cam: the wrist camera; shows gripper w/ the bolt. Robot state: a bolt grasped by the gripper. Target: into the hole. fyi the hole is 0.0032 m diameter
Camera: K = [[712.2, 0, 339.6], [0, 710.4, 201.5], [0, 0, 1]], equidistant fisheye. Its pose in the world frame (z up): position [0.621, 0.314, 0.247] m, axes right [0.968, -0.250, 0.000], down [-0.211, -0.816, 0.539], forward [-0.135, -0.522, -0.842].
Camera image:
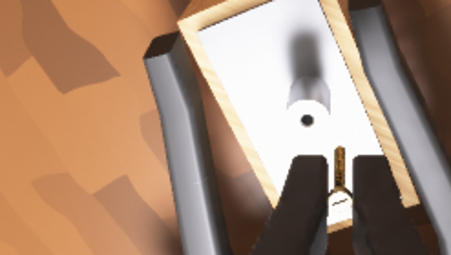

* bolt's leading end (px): (340, 150)
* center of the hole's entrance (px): (307, 120)
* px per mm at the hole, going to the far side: 3.4
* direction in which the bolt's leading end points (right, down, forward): [0.00, -0.54, 0.84]
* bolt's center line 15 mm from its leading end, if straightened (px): (340, 180)
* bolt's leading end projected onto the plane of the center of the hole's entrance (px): (340, 135)
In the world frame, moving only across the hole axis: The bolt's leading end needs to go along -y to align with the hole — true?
no
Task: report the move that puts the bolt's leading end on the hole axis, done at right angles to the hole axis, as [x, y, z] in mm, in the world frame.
[-7.1, 6.4, 0.0]
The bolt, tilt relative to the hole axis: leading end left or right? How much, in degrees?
0.0 degrees
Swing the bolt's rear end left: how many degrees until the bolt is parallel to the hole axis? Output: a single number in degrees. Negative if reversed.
0.0
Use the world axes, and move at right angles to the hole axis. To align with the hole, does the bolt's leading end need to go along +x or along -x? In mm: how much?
7.1 mm -x
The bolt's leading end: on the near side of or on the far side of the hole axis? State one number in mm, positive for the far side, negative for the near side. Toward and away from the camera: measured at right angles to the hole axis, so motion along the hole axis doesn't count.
4.0
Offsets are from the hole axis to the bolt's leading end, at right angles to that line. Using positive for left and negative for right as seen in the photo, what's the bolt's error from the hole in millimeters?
-8.7 mm
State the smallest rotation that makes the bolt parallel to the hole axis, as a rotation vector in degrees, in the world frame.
[0, 0, 0]
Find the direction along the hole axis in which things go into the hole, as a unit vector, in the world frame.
[0.00, 0.00, -1.00]
